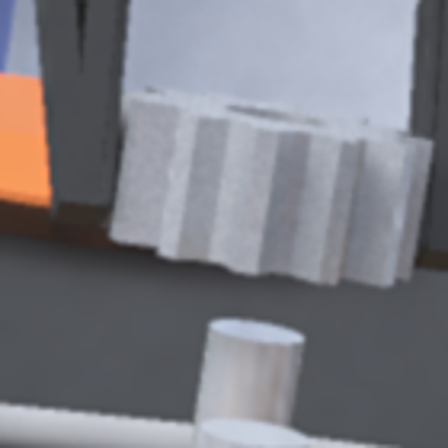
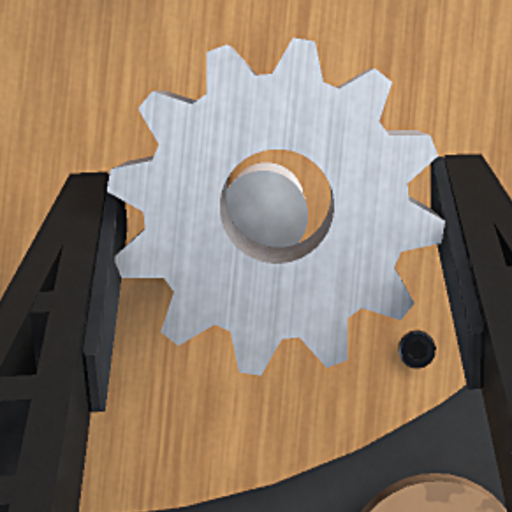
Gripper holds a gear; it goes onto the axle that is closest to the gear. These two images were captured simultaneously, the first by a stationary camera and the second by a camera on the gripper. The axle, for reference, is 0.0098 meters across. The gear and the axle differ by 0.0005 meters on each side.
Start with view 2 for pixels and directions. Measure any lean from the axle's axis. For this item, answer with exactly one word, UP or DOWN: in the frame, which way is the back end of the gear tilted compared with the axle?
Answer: DOWN
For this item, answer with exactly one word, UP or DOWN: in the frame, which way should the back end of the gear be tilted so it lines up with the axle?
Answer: UP
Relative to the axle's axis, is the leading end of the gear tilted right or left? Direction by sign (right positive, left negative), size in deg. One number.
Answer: 0
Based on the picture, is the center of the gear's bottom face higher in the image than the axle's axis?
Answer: Yes
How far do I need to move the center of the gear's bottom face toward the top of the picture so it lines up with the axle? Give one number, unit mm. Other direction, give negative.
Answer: -2.6
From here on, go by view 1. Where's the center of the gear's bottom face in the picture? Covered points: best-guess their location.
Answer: x=256, y=252
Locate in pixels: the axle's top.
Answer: x=256, y=331
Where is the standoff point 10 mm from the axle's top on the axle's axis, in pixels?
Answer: x=272, y=236
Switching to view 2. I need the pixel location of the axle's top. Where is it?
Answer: x=263, y=215
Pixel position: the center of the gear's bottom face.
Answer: x=278, y=195
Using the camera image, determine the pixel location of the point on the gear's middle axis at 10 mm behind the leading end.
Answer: x=277, y=202
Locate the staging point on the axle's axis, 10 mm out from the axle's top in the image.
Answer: x=261, y=221
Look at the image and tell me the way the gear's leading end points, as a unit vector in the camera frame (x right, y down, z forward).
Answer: [-0.06, 0.02, 1.00]
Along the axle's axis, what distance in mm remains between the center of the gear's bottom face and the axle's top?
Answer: 8.6 mm
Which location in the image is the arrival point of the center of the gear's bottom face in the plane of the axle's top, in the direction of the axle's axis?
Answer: x=278, y=191
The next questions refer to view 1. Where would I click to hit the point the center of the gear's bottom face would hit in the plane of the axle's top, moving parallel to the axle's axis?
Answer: x=243, y=334
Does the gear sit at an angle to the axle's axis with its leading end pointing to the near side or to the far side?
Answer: Near side
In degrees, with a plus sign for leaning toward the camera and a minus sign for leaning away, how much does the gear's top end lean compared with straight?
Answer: -2°
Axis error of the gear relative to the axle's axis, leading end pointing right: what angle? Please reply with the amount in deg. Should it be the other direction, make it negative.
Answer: 0
